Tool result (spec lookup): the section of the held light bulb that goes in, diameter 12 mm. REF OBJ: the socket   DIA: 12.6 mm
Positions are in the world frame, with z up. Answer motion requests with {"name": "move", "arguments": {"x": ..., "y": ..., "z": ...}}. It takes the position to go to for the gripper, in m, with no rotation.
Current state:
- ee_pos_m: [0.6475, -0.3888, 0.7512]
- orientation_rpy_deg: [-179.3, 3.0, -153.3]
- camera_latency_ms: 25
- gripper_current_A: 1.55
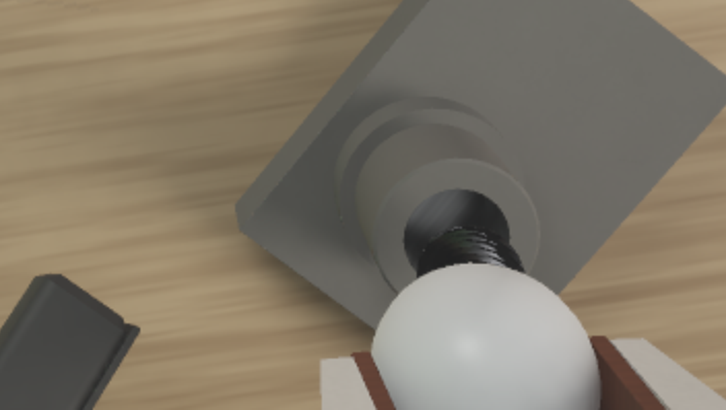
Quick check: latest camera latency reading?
25 ms

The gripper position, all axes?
[0.6475, -0.3888, 0.7512]

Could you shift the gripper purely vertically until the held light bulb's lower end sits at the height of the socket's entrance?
{"name": "move", "arguments": {"x": 0.6475, "y": -0.3888, "z": 0.7442}}
